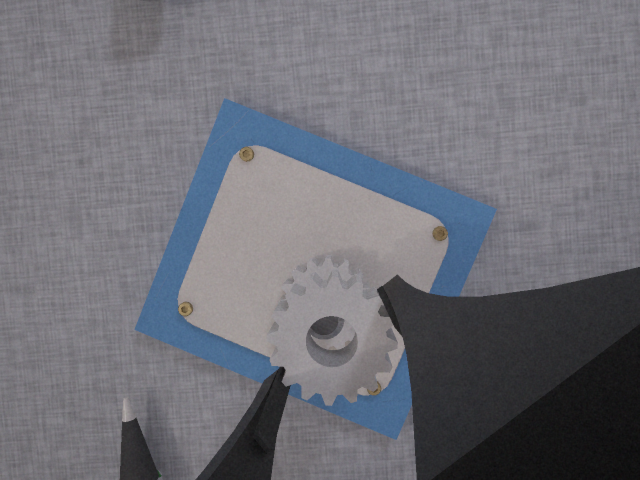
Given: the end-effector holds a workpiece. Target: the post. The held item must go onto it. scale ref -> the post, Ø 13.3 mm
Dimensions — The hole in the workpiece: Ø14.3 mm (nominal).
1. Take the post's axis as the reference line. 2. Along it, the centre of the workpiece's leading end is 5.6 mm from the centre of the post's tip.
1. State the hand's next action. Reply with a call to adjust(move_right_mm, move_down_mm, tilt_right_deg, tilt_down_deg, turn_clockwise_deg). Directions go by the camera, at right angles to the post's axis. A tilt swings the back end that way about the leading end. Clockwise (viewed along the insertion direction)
adjust(-3.0, -0.7, 0, -1, 0)

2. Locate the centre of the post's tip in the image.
[323, 320]

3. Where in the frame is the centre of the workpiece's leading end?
[332, 327]

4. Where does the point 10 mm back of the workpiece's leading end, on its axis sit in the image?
[332, 336]

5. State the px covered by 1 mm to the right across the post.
3.1

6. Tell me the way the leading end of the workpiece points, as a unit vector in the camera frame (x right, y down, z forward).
[0.04, -0.07, 1.00]

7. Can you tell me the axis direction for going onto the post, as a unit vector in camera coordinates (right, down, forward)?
[0.04, -0.05, 1.00]

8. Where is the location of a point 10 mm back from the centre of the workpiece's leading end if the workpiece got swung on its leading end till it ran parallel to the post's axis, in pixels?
[332, 335]

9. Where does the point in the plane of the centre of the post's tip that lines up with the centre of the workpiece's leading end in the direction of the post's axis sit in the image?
[332, 323]

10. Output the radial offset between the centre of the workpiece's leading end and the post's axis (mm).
3
